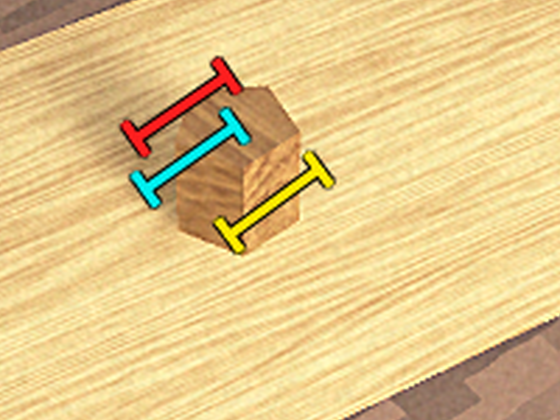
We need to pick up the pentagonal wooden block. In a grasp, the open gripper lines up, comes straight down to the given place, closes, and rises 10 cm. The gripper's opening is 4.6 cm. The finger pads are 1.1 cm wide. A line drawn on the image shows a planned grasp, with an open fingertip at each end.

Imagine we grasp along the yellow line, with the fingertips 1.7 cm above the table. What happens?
It's held firmly, and lifts cleanly.
